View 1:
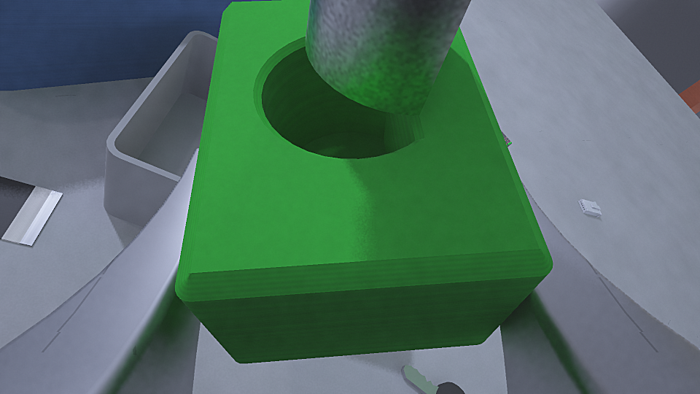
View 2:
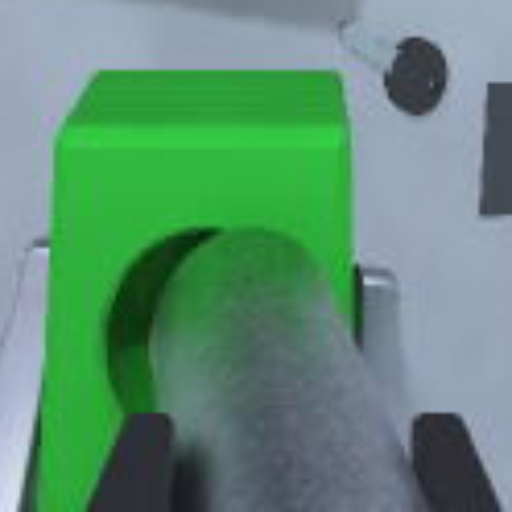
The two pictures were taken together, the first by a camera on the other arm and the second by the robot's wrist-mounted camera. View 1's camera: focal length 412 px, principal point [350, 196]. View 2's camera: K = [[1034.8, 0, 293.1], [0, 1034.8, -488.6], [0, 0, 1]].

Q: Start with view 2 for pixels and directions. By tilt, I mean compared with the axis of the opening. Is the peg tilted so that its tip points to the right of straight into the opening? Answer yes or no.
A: no
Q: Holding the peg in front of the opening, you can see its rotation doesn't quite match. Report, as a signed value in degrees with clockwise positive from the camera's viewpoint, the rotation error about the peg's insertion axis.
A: +24 degrees
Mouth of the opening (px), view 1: [351, 85]
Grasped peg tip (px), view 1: [390, 55]
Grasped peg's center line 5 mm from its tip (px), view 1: [400, 23]
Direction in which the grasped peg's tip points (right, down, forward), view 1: [-0.20, 0.58, 0.79]
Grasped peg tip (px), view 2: [244, 333]
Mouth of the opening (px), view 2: [201, 346]
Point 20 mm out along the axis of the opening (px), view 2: [186, 443]
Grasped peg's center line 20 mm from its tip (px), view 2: [270, 427]
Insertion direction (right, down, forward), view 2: [0.00, 0.23, 0.97]
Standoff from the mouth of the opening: 3 mm
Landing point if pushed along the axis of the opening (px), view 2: [245, 321]
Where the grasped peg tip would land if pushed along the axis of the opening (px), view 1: [388, 71]
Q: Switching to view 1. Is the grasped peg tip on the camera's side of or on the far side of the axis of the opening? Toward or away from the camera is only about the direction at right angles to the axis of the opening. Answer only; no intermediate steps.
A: Far side
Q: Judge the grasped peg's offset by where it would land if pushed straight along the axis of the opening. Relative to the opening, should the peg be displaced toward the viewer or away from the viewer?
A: Toward the viewer
